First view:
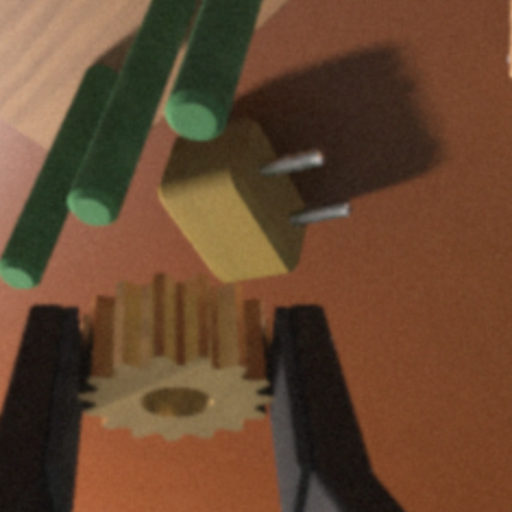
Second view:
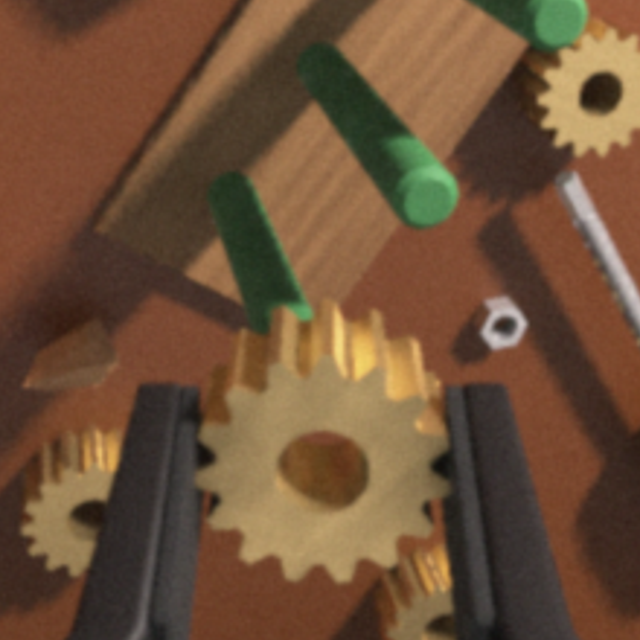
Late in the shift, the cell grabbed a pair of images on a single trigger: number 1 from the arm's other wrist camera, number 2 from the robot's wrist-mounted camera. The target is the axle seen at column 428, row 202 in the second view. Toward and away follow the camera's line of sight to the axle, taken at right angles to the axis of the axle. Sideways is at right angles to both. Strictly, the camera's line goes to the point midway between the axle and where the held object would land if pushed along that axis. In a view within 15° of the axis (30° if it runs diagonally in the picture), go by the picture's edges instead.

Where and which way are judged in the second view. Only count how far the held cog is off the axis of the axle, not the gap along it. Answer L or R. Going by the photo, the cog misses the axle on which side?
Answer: L

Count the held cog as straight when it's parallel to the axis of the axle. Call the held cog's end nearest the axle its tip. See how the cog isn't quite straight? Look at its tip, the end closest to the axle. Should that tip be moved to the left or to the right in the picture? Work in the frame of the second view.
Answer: Left

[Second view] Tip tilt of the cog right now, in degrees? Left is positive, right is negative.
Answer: -10°

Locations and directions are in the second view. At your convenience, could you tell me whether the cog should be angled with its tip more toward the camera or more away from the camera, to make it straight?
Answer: Toward

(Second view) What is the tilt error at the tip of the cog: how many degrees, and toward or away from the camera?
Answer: 10° away from the camera
